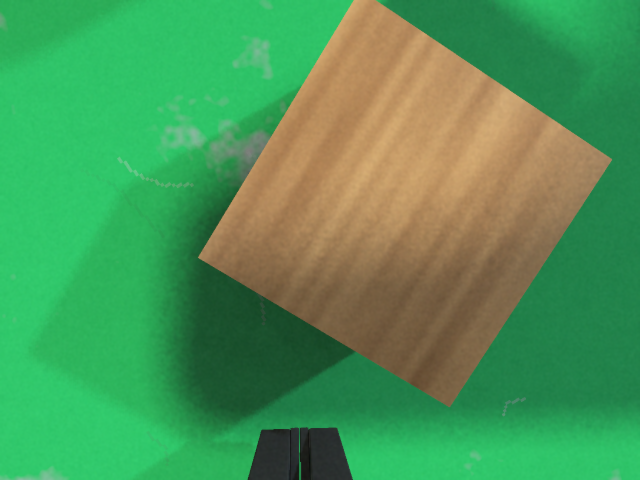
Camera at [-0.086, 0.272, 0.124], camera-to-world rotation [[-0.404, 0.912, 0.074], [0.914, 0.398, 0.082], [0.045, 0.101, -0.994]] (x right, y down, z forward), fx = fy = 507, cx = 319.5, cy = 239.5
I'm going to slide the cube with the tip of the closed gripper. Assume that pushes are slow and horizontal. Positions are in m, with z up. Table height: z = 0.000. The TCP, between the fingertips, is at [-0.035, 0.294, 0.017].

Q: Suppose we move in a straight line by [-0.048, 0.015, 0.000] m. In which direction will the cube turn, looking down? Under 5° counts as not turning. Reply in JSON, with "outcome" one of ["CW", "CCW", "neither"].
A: {"outcome": "CCW"}

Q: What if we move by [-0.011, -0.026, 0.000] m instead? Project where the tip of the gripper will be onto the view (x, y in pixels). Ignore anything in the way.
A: [206, 354]

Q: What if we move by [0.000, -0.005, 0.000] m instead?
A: [279, 434]
